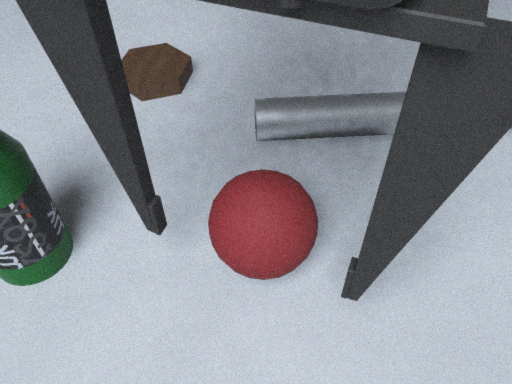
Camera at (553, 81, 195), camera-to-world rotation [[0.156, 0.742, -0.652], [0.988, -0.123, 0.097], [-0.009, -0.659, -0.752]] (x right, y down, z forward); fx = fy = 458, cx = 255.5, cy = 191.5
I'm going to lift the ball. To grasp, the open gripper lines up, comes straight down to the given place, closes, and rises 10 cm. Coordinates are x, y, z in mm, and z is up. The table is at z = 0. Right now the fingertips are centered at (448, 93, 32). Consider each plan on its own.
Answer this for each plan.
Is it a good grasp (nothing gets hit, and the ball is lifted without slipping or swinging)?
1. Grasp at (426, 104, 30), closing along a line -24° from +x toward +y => Yes.
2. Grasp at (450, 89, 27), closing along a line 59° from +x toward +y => No.
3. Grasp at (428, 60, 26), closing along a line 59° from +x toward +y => No.
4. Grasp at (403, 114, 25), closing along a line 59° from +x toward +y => No.
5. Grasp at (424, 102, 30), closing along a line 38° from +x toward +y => Yes.
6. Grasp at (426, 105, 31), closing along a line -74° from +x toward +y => Yes.
